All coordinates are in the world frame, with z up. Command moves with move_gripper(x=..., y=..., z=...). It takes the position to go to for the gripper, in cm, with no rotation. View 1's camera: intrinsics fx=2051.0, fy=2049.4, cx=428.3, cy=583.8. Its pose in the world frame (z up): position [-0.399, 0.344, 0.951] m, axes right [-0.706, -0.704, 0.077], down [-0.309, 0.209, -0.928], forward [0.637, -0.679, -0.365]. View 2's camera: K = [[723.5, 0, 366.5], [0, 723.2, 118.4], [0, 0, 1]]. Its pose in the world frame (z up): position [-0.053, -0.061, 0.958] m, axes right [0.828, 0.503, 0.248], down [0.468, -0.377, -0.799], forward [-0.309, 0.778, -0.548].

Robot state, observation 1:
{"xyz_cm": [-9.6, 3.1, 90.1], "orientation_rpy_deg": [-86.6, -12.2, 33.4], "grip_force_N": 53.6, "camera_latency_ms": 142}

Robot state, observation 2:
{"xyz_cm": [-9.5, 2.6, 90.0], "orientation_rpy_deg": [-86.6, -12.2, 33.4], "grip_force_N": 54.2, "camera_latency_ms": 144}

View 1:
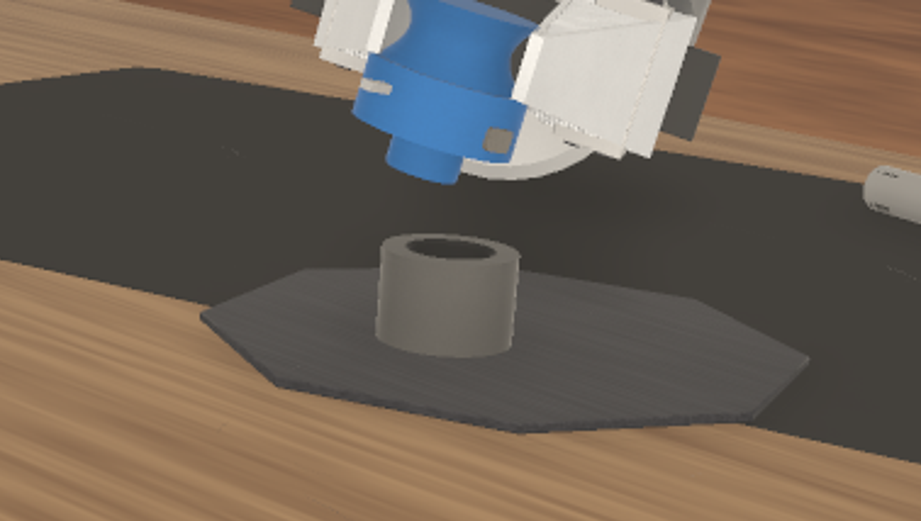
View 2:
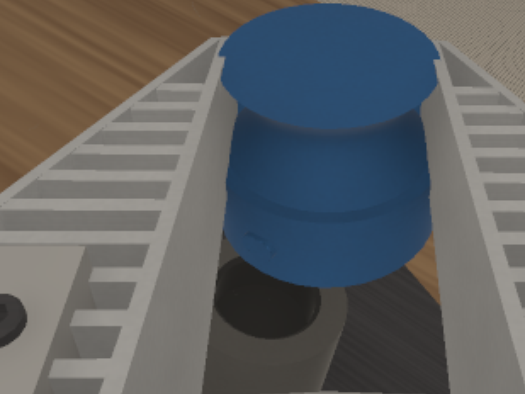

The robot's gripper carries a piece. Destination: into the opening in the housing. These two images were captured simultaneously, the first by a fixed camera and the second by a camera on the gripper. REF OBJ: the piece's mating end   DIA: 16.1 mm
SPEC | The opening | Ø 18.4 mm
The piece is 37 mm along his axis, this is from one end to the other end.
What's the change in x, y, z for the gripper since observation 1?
[0.1, -0.5, -0.1]

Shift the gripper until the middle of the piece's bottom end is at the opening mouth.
move_gripper(x=-10.1, y=2.1, z=88.4)

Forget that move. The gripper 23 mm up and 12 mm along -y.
move_gripper(x=-9.5, y=1.4, z=92.3)
